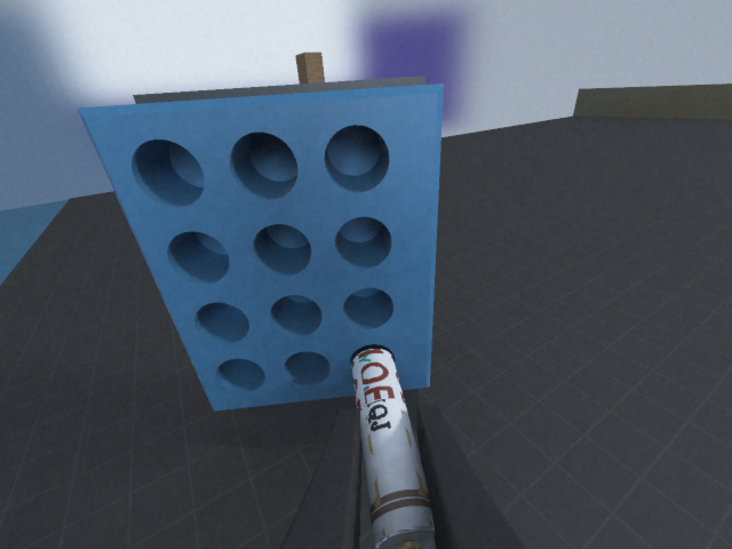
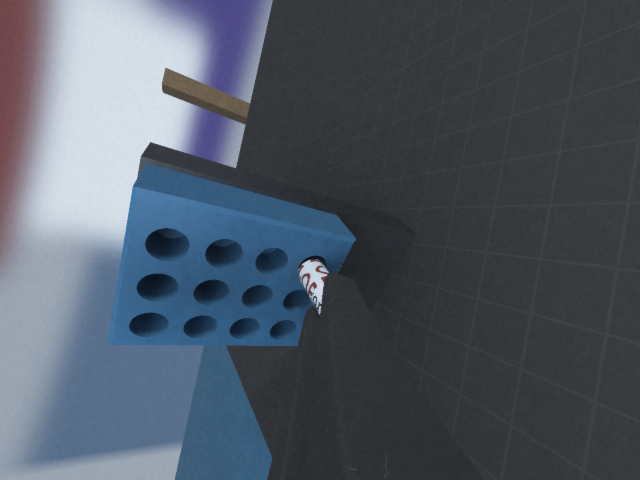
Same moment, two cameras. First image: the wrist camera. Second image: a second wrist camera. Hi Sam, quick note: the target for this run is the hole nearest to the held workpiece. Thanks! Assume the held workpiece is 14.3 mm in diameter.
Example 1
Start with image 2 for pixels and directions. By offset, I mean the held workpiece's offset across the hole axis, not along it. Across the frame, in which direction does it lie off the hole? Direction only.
left
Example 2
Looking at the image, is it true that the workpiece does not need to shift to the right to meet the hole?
No
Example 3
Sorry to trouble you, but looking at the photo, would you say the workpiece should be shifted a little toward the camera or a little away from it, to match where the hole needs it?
away
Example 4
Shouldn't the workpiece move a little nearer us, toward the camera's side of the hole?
No
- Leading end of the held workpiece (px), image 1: [372, 362]
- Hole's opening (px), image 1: [372, 361]
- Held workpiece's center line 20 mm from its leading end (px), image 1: [382, 415]
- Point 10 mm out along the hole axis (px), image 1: [375, 384]
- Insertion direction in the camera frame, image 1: [-0.09, -0.48, 0.87]
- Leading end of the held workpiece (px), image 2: [310, 270]
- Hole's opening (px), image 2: [312, 268]
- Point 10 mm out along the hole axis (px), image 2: [318, 280]
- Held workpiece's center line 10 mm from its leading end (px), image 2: [318, 282]
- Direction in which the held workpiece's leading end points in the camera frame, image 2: [-0.40, -0.46, 0.79]
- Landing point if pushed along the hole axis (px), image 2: [309, 267]
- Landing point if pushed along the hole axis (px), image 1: [371, 357]
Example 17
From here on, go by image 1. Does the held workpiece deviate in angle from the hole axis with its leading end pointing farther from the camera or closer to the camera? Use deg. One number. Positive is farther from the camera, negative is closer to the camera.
-3
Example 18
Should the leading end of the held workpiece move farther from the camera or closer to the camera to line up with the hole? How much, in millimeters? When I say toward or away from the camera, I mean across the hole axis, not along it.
2.0 mm farther
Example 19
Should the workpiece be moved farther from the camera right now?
Yes
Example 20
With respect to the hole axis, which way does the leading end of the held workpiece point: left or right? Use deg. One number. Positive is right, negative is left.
-3
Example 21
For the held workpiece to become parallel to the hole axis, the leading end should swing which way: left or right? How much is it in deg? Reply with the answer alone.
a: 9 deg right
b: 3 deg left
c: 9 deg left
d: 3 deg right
d
